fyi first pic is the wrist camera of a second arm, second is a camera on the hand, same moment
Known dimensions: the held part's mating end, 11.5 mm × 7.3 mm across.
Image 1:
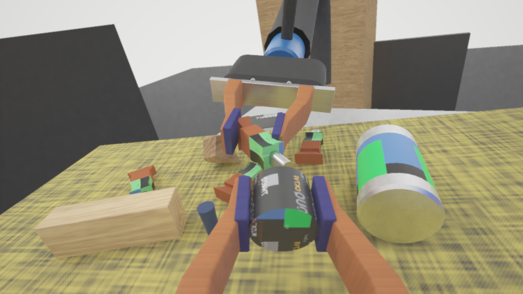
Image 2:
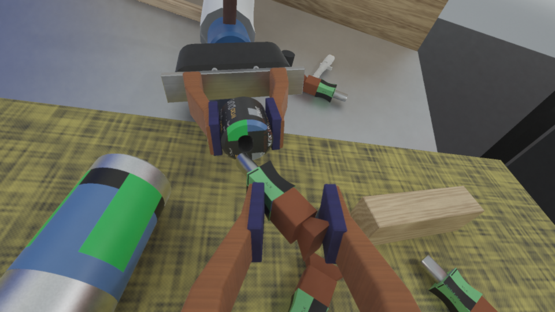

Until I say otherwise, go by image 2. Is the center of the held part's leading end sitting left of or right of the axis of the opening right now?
left
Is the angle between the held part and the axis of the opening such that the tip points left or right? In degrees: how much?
27.7 degrees left
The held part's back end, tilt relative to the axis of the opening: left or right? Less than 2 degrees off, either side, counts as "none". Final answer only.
right
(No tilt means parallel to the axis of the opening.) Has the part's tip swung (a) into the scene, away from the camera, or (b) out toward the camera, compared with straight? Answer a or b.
b
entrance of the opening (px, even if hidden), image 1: (282, 185)
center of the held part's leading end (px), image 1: (287, 169)
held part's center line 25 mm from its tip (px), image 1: (267, 152)
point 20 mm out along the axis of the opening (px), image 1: (280, 162)
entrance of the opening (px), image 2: (245, 144)
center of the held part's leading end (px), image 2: (241, 159)
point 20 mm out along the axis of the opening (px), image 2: (249, 165)
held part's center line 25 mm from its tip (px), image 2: (267, 188)
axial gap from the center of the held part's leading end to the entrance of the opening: 13.9 mm
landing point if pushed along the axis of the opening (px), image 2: (238, 145)
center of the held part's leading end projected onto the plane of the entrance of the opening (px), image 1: (289, 185)
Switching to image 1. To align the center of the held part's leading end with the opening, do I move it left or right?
left
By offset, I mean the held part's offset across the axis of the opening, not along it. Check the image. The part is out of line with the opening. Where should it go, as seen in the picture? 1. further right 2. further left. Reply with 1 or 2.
2
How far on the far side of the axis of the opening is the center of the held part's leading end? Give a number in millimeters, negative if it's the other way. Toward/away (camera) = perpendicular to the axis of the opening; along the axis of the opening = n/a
0.8
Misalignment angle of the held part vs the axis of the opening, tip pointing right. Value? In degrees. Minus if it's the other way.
29.6
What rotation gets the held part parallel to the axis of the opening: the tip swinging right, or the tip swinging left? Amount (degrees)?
29.6 degrees left
